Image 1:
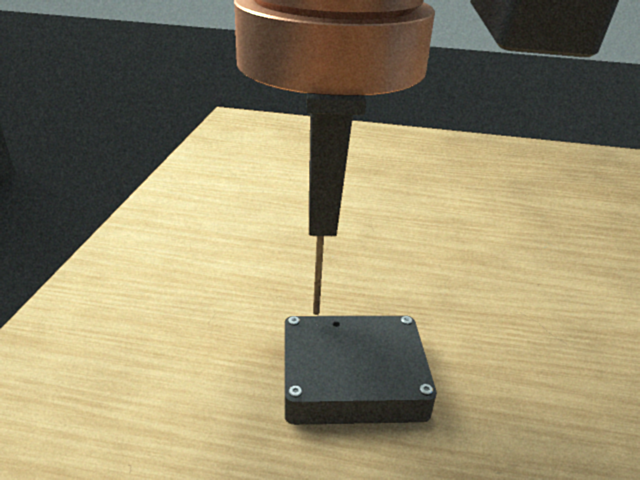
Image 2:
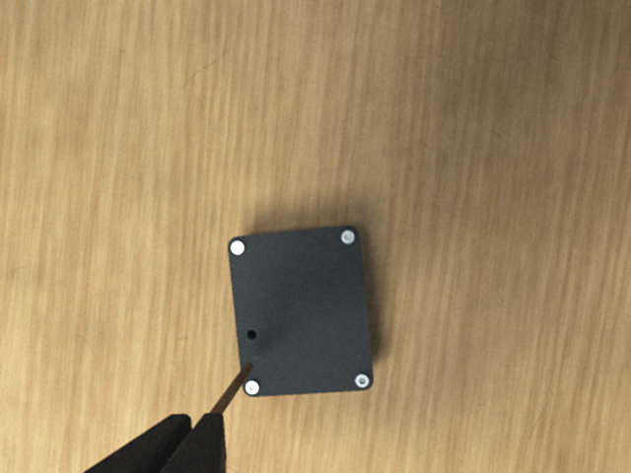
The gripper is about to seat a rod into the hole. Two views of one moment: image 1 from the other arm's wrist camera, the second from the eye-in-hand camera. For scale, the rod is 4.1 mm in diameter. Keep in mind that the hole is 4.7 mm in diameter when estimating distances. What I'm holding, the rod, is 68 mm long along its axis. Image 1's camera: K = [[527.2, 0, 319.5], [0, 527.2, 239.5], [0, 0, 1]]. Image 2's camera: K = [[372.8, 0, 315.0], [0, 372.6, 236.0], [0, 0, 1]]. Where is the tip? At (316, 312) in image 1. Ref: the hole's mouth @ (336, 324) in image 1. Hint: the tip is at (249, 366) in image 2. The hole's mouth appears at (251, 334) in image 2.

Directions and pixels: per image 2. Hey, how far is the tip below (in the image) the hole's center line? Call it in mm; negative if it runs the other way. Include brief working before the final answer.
Tip at (249, 366), hole at (251, 334)
Gap along the axis ≈ 8.7 mm
Pushed straight in, it lands at (253, 359)
Its miss has a component of 24.9 px toward the bottom of the picture
Scale that way ≈ 2.06 px/mm
Offset = 24.9 / 2.06 = 12.1 mm
Final answer: 12.1
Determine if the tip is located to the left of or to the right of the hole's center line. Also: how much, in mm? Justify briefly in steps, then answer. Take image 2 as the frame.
Tip at (249, 366), hole at (251, 334)
Gap along the axis ≈ 8.7 mm
Pushed straight in, it lands at (253, 359)
Its miss has a component of 2.1 px right
Scale that way ≈ 2.04 px/mm
Offset = 2.1 / 2.04 = 1.0 mm
Final answer: 1.0 mm right
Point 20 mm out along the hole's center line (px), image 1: (338, 297)
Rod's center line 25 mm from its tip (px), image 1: (318, 278)
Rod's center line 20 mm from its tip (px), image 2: (236, 384)
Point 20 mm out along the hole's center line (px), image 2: (239, 348)
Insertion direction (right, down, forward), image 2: [0.09, -0.03, 1.00]
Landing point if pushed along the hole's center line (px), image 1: (315, 324)
